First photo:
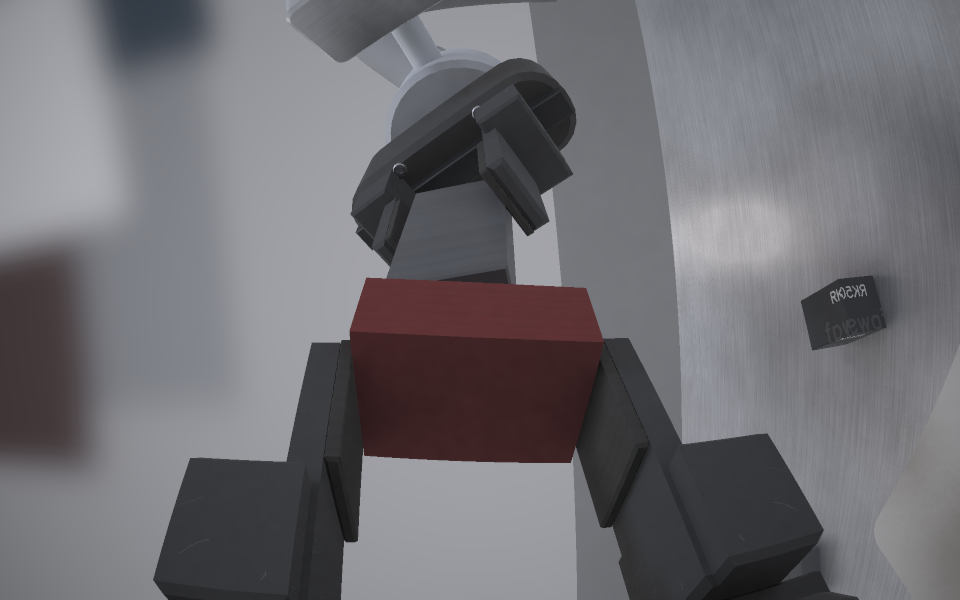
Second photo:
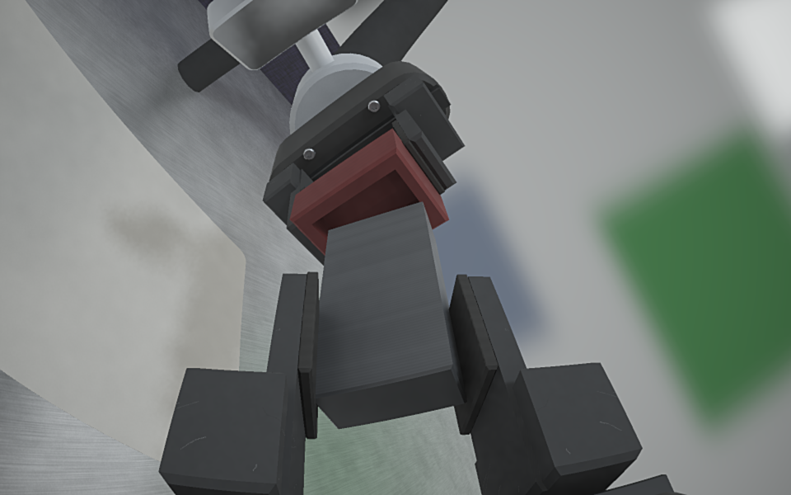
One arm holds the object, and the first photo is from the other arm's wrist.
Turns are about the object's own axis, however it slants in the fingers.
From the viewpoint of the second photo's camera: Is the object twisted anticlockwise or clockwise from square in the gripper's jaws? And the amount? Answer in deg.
24° anticlockwise
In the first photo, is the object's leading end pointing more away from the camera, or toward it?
toward
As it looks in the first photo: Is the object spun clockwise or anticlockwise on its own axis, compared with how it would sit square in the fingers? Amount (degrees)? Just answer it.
24° clockwise
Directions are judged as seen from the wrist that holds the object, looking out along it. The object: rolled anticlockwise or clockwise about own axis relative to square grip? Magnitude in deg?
24° anticlockwise
